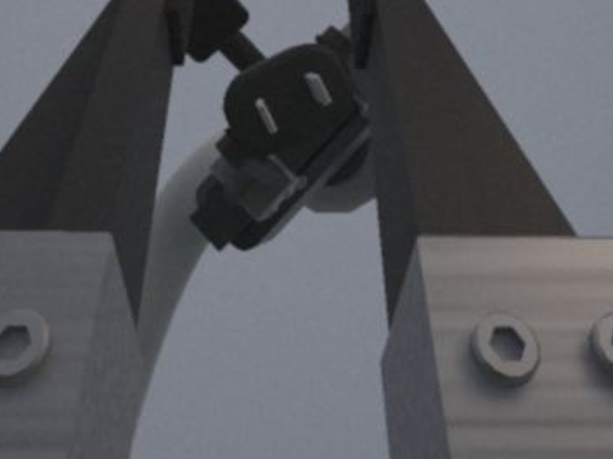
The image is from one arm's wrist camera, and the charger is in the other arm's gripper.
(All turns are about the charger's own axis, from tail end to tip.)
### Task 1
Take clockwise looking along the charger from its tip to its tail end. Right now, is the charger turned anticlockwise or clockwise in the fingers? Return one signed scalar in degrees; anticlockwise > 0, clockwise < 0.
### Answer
-19
